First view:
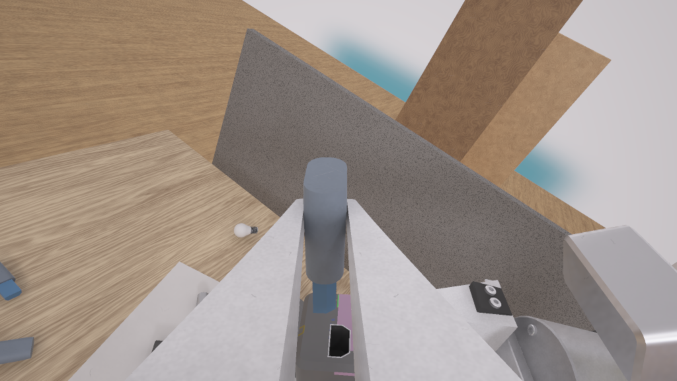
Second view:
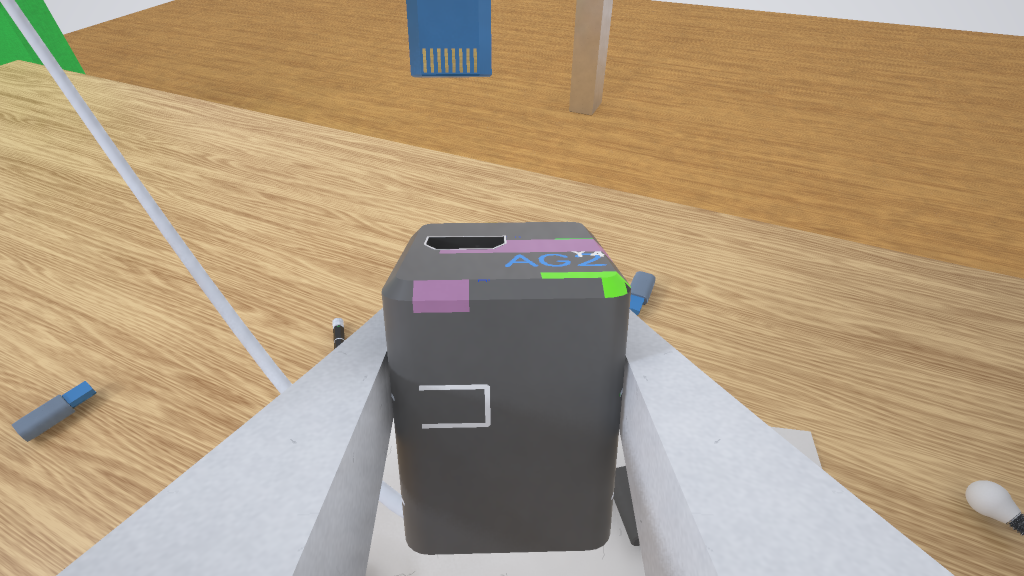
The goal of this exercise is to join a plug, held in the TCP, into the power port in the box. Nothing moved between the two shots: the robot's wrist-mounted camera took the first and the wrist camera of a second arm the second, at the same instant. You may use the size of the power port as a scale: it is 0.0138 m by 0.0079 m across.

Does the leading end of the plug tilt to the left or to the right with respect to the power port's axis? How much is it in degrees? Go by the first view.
0°
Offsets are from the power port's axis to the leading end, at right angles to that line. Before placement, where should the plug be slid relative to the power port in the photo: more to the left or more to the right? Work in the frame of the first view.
It should be slid more to the right.
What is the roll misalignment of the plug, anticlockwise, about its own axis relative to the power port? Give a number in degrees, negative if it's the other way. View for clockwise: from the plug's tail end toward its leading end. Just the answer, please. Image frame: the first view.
2
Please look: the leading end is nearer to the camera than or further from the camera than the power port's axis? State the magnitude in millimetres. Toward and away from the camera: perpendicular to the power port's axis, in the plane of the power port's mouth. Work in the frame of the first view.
Nearer, 1.4 mm
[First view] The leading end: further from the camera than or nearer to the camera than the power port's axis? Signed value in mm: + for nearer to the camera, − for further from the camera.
1.4
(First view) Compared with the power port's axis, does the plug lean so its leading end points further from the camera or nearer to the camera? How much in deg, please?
0°
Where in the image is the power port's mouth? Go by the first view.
(339, 340)
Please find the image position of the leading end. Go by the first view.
(325, 297)
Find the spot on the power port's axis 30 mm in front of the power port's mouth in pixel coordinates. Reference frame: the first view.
(342, 290)
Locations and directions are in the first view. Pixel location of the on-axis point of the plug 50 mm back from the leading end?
(326, 176)
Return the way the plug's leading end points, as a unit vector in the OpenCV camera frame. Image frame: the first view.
[-0.02, 0.84, 0.55]
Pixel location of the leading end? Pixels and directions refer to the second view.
(451, 76)
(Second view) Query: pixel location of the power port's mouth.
(465, 242)
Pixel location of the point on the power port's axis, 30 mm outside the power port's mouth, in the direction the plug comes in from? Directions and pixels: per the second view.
(459, 57)
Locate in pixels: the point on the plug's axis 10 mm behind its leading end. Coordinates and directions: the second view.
(449, 9)
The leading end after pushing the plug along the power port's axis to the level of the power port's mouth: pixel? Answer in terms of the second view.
(458, 234)
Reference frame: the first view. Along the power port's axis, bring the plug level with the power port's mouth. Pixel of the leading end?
(325, 343)
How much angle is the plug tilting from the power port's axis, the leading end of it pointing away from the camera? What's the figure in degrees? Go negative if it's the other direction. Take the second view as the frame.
0
